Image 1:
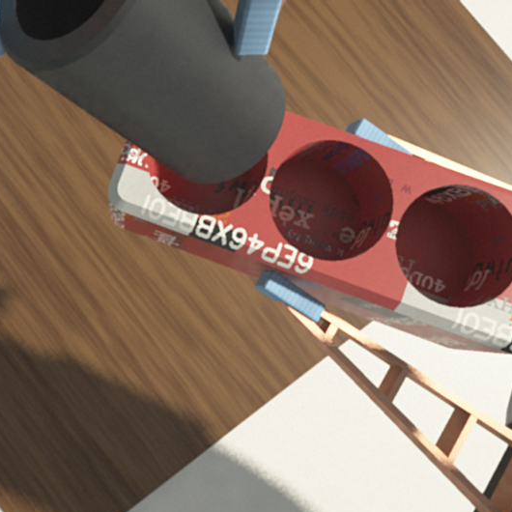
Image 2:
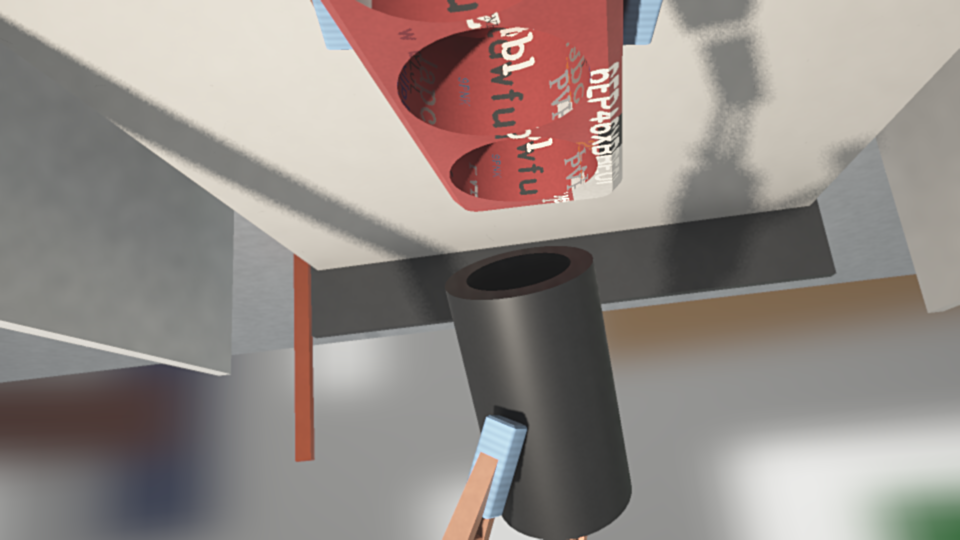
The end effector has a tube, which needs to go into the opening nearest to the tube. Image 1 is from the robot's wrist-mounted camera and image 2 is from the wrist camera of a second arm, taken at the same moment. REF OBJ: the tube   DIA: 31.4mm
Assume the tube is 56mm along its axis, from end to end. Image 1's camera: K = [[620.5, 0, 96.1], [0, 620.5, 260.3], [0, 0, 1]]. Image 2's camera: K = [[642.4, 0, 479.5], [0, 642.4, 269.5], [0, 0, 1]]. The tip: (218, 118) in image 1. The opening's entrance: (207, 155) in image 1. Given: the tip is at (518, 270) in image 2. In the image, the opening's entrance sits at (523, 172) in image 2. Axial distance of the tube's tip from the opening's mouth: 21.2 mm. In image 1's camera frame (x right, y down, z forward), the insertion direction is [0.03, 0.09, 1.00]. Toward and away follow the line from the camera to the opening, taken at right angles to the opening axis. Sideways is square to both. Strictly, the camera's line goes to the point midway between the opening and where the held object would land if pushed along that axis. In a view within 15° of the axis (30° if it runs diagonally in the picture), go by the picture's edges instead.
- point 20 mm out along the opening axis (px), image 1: (219, 132)
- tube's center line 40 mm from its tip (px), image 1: (122, 28)
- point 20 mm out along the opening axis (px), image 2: (529, 261)
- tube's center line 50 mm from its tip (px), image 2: (559, 472)
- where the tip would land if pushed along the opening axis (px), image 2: (512, 177)
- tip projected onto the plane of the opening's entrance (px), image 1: (205, 144)
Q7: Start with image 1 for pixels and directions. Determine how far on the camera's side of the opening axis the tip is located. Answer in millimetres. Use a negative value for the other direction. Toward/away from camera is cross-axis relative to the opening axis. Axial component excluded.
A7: -2
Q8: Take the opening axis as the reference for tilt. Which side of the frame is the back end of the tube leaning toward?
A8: Left
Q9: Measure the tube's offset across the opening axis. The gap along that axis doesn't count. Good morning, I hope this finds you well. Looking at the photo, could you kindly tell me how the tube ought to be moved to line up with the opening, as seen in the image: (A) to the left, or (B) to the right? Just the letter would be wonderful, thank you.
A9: B
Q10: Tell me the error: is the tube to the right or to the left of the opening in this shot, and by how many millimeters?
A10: To the left, 2 millimeters
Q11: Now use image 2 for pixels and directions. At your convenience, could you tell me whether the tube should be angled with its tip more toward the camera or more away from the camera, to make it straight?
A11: Away
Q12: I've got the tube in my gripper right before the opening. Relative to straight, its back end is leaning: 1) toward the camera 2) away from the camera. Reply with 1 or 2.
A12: 2
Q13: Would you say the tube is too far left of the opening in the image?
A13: Yes
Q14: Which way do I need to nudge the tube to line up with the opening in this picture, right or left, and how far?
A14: Right, 2 mm
